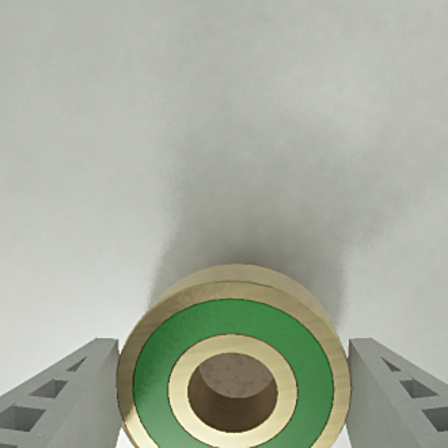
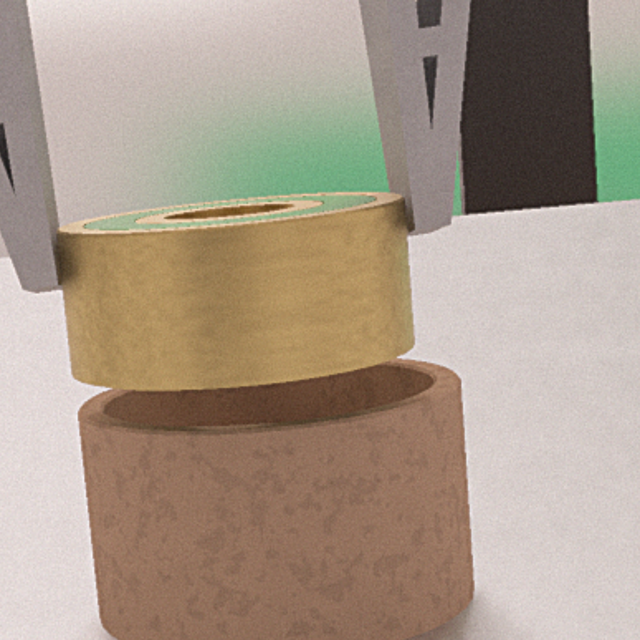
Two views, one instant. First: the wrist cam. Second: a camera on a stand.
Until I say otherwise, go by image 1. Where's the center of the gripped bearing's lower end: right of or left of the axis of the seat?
Right

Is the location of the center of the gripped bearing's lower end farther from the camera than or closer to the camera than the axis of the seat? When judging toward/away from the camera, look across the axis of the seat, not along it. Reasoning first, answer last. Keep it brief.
Image 1: leading end at [237, 362], seat at [223, 399]
Image 2: leading end at [241, 356], seat at [267, 390]
Let g be the gap along the axis, d the offset away from image 1's camera, and s the offset to the right in image 1
s ≈ 1.5 mm
In image 1 it looks -7.7 mm out along the axis: 0.38 g + 0.92 d - 0.01 s = -7.7
In image 2 it looks 4.2 mm out along the axis: 0.98 g + 0.18 d + 0.02 s = 4.2
Solving: g = 6.3 mm, d = -10.9 mm
Answer: Closer
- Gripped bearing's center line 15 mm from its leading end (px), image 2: [230, 229]
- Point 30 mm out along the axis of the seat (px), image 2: [246, 148]
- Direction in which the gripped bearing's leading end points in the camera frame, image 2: [0.10, 0.98, 0.18]
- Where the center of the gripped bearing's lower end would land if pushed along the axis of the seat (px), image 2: [246, 408]
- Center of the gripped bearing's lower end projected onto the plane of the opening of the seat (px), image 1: [238, 353]

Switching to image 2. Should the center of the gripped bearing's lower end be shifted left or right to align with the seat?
Right

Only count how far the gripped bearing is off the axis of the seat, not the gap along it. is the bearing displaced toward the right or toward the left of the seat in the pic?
toward the left
